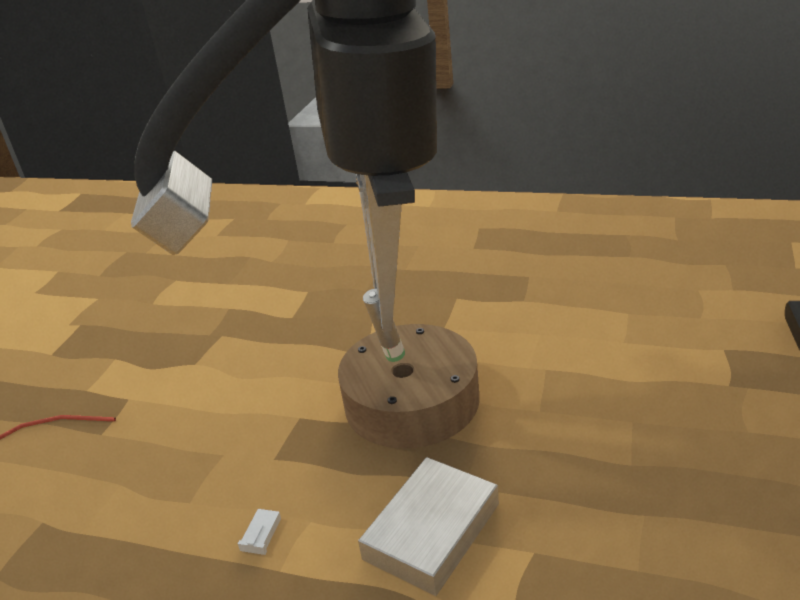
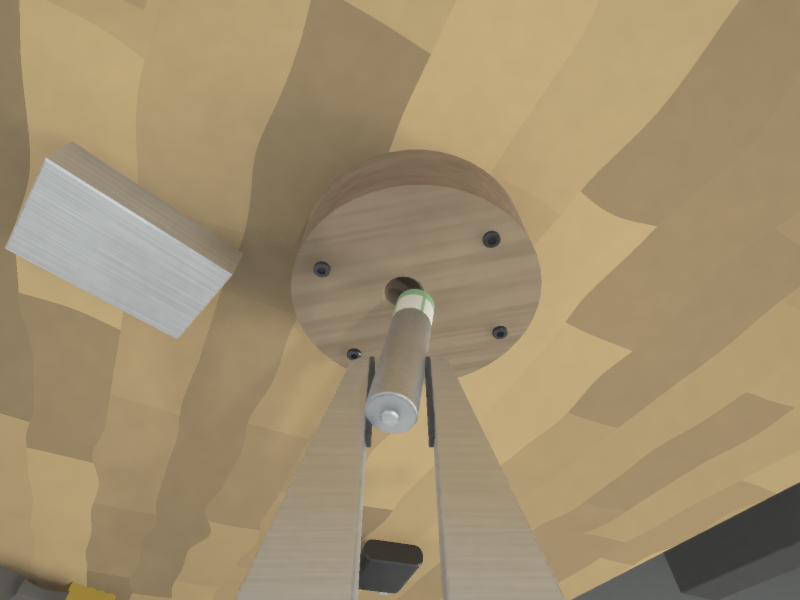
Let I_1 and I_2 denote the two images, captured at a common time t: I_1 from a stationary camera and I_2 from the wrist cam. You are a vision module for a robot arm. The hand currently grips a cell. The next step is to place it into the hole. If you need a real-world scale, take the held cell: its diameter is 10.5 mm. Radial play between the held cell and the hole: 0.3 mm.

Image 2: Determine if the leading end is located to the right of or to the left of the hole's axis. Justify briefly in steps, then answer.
Leading end at (415, 305), hole at (403, 293)
Gap along the axis ≈ 8.3 mm
Pushed straight in, it lands at (414, 287)
Its miss has a component of 11.9 px right
Scale that way ≈ 3.39 px/mm
Offset = 11.9 / 3.39 = 3.5 mm
So: Right

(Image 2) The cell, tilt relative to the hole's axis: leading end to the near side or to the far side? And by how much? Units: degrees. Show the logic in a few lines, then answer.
If it were straight, the cell would be seen about 39° from end-on
It's seen about 30° from end-on
Its rear end leans 39 - 30 = 9° to the near side, so its leading end points to the far side
So: Far side, 9°

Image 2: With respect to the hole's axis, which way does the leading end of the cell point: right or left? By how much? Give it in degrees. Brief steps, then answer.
Leading end at (415, 305)
30 mm back along its center line: (400, 370)
If it were straight, that would be at (419, 388)
The difference has a component of 18.5 px left
At about 4.48 px/mm, that's 18.5 / 4.48 = 4.1 mm
Its rear end leans asin(4.1 / 30) = 8° that way, so its leading end points right
So: Right, 8°

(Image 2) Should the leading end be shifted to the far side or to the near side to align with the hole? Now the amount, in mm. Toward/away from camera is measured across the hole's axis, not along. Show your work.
Image 2: leading end at (415, 305), hole at (403, 293)
Image 1: leading end at (395, 354), hole at (402, 370)
Let g be the gap along the axis, d the offset away from image 2's camera, and s the offset to the right in image 2
s ≈ 3.5 mm
In image 2 it looks 3.3 mm out along the axis: 0.61 g + 0.8 d - 0.02 s = 3.3
In image 1 it looks -2.5 mm across the axis (right is positive): 0.99 d - 0.12 s = -2.5
Solving: g = 8.3 mm, d = -2.1 mm
So: Far side, 2.1 mm
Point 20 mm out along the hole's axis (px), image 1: (398, 339)
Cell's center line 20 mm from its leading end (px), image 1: (385, 328)
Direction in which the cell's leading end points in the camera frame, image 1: [0.25, 0.71, 0.66]
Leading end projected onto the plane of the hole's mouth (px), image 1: (397, 367)

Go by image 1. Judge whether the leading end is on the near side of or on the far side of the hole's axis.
Far side

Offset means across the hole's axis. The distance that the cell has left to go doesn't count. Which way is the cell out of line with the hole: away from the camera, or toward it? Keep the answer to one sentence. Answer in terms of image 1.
It is out of line away from the camera.
